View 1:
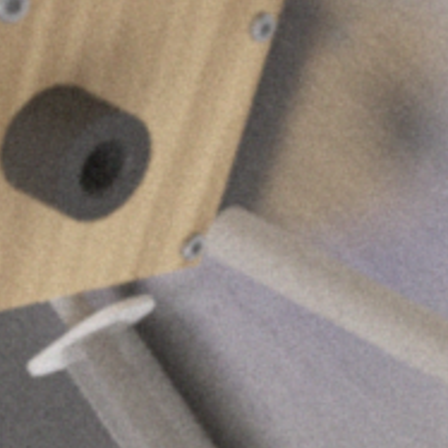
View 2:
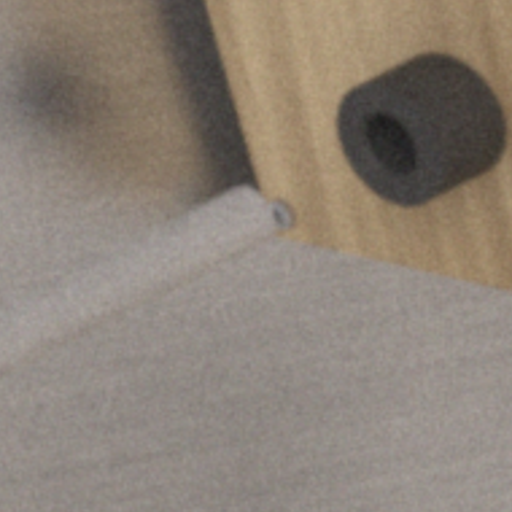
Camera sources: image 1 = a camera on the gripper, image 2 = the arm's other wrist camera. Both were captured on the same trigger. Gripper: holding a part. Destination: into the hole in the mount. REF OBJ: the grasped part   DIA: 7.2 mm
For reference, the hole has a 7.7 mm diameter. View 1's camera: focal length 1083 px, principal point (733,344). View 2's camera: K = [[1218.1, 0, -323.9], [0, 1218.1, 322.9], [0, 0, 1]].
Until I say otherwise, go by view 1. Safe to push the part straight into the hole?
Yes. It's lined up and straight, so push it straight in.

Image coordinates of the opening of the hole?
(106,168)

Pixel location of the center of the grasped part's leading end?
(225,231)

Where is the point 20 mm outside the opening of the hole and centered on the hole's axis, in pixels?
(235,237)

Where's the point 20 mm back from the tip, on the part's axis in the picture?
(356,302)

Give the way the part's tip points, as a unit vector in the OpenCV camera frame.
[-0.88, -0.46, 0.08]

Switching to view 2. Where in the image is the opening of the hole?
(387,146)

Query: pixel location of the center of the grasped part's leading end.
(253,214)

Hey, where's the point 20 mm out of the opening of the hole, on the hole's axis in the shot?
(241,219)

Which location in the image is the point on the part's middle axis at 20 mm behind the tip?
(105,288)

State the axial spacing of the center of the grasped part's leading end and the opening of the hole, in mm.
18.5 mm

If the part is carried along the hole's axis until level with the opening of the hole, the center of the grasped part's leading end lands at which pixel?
(388,146)

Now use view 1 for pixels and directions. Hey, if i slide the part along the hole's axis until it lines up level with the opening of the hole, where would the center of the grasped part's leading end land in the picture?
(105,168)

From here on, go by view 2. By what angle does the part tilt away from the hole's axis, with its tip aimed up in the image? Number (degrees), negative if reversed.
0.1
